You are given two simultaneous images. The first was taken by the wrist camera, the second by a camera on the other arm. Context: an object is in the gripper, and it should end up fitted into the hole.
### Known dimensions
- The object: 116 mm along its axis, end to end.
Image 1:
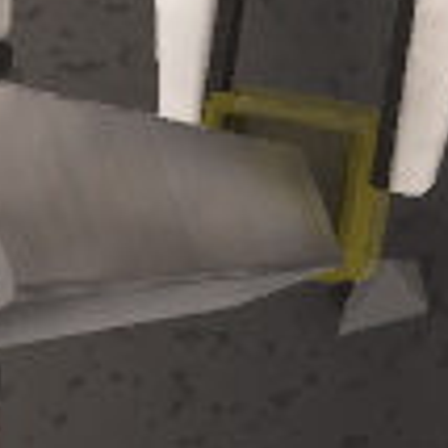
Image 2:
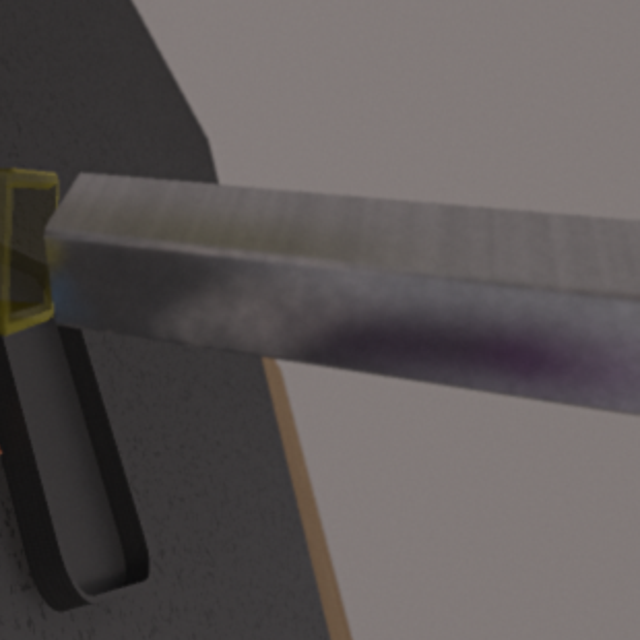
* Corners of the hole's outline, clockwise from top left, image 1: (220, 112), (348, 134), (325, 263), (198, 239)
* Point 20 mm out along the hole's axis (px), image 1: (244, 192)

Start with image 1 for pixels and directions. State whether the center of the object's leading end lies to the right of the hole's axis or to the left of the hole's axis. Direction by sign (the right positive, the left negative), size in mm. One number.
-0.6

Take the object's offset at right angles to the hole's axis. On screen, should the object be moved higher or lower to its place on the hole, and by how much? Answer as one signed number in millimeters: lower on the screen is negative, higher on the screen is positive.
+4.5 mm
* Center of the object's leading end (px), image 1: (263, 226)
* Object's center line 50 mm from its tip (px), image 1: (153, 225)
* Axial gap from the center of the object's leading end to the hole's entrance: 3.3 mm
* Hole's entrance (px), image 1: (272, 187)

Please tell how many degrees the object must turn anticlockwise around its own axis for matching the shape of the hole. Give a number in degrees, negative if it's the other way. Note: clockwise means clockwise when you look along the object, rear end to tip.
-31

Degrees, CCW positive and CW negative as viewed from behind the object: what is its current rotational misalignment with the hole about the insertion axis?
31°
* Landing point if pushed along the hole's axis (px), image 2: (45, 245)
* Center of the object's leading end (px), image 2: (69, 247)

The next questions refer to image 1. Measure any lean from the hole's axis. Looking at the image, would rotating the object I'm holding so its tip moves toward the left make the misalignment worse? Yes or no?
No
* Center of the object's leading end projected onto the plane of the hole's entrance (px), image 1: (268, 225)

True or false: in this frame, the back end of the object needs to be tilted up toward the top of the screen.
False

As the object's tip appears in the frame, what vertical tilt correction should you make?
Tip tilted up
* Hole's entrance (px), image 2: (34, 249)
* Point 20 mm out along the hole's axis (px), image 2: (192, 259)
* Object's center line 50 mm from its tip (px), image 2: (505, 299)

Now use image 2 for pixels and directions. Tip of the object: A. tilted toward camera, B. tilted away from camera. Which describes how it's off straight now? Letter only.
B

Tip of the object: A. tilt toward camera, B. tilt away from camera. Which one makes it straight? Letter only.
A
